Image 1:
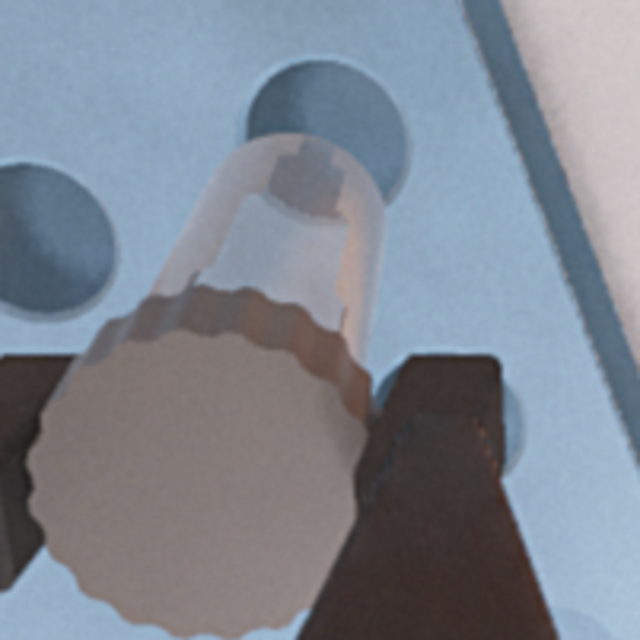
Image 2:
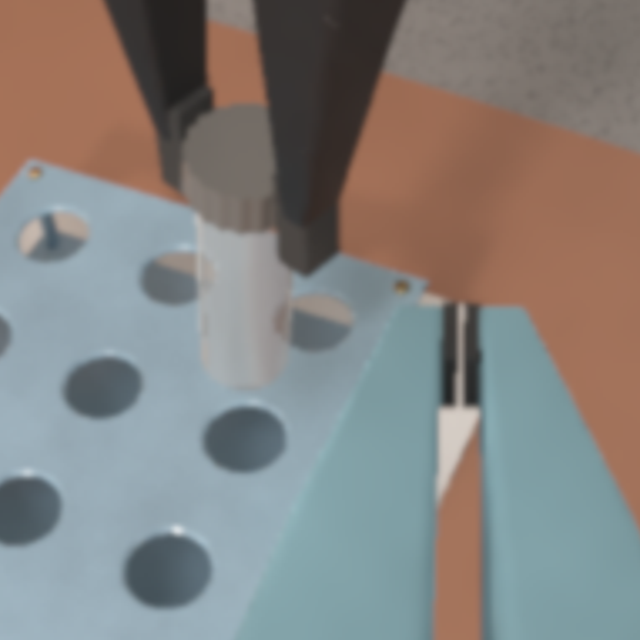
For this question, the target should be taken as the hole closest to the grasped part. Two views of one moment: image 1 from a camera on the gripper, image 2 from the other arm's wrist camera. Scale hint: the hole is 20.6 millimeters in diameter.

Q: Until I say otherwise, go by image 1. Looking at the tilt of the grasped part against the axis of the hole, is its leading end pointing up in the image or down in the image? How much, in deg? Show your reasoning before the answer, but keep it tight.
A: Leading end at (295, 221)
50 mm back along its center line: (238, 394)
If it were straight, that would be at (164, 396)
The difference has a component of 0.1 px up in the image
At about 11.51 px/mm, that's 0.1 / 11.51 = 0.0 mm
Its back end leans asin(0.0 / 50) = 0° that way
Answer: 0 degrees

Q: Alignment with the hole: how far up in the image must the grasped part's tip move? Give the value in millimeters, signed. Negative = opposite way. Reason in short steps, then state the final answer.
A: Leading end at (295, 221), hole at (324, 142)
Gap along the axis ≈ 35.1 mm
Pushed straight in, it lands at (353, 142)
Its miss has a component of 0.2 px up in the image
Scale that way ≈ 7.81 px/mm
Offset = 0.2 / 7.81 = 0.0 mm
Answer: 0.0

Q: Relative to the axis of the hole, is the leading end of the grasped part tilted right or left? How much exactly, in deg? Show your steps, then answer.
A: Leading end at (295, 221)
50 mm back along its center line: (238, 394)
If it were straight, that would be at (164, 396)
The difference has a component of 72.5 px right
At about 12.34 px/mm, that's 72.5 / 12.34 = 5.9 mm
Its back end leans asin(5.9 / 50) = 7° that way, so its leading end points left
Answer: 7 degrees left
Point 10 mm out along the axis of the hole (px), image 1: (308, 162)
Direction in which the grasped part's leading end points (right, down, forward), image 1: [-0.12, -0.39, 0.91]
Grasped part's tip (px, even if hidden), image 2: (244, 355)
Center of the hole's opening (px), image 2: (245, 436)
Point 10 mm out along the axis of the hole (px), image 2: (242, 412)
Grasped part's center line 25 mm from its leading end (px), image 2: (245, 289)
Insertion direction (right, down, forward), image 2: [0.00, 0.63, 0.78]
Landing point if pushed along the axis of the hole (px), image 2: (255, 444)
